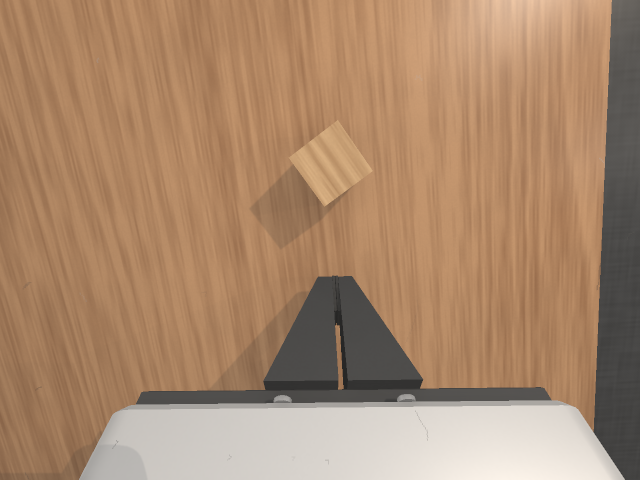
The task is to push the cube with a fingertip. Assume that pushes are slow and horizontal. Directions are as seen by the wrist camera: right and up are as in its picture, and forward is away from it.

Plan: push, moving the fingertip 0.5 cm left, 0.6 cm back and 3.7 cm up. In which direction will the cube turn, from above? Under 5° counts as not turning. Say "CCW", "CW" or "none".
CW
